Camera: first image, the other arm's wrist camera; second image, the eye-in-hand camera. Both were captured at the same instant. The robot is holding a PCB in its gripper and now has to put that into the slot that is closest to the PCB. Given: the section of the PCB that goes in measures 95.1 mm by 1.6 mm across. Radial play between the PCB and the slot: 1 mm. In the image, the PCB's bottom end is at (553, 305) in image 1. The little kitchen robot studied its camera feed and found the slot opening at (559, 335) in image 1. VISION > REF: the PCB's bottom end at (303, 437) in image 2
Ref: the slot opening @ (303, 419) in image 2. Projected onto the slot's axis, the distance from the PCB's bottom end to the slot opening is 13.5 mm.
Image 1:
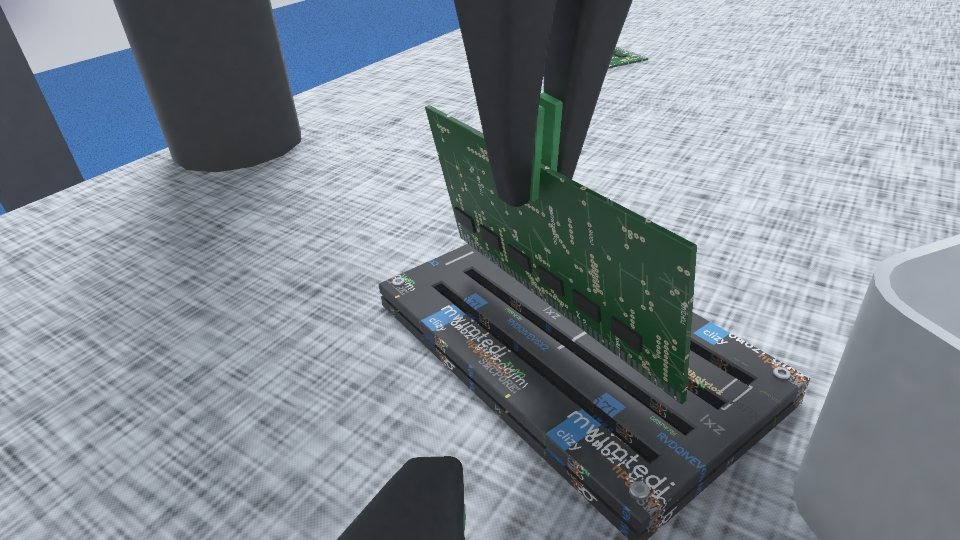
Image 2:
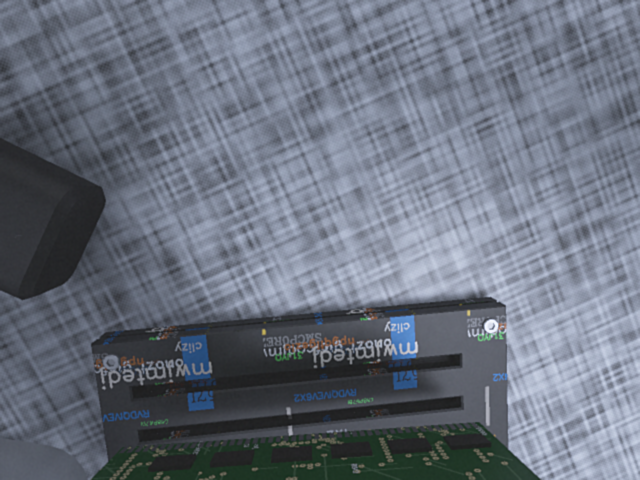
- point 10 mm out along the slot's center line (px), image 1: (559, 310)
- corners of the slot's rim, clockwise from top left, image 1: (464, 271), (472, 267), (692, 425), (683, 432)
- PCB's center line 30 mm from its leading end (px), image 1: (541, 227)
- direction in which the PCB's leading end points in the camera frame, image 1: [0.19, 0.72, 0.66]
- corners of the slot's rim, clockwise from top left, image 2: (138, 431), (460, 397), (460, 408), (140, 442)
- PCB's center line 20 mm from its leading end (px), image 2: (302, 473)
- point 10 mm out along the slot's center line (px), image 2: (304, 439)
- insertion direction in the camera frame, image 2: [-0.07, -0.12, 0.99]
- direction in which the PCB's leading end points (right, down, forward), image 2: [-0.03, 0.06, 1.00]
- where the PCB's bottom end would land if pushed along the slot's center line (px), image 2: (301, 410)
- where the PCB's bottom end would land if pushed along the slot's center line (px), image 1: (553, 339)

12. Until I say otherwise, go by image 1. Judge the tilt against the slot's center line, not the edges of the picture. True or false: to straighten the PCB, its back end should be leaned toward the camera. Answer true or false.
false

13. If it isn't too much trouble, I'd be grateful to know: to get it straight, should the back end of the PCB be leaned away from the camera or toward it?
Away

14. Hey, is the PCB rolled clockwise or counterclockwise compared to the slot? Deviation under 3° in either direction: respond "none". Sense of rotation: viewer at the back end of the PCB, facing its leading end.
none

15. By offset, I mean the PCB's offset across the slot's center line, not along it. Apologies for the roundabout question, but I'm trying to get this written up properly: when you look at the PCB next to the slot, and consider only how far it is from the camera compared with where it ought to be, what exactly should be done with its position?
Move it farther from the camera

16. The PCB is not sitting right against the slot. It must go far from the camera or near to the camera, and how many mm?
Far from the camera, by 2.2 mm.

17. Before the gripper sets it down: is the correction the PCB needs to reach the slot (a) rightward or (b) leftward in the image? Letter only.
a

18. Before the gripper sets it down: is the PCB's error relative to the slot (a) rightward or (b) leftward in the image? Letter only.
b
